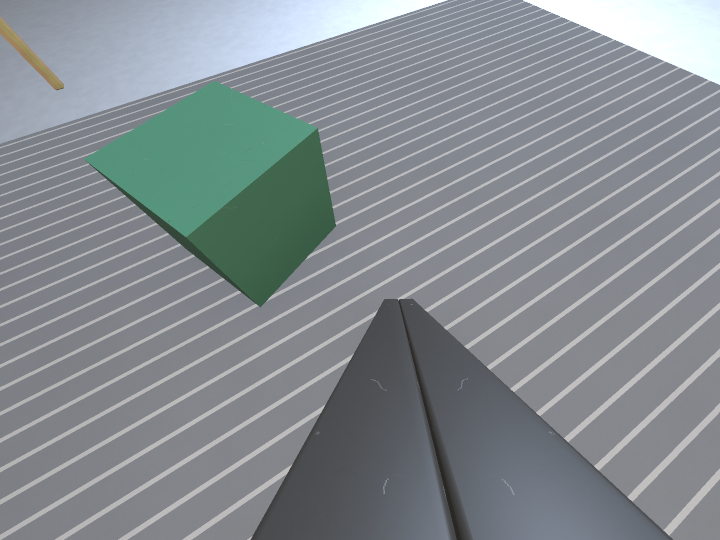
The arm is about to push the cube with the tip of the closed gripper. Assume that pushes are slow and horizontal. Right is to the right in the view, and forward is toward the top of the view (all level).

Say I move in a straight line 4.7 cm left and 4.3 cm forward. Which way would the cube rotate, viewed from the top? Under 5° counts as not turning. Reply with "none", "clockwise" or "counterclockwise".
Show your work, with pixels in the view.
The push goes from (397, 316) to (280, 219).
In the view, it goes mostly left.
The center of mass is at (238, 200). Projected to the push's height, it's at (251, 221).
The push's line passes above the center of mass.
Pushing left, above the center of mass, turns it counterclockwise.
Answer: counterclockwise
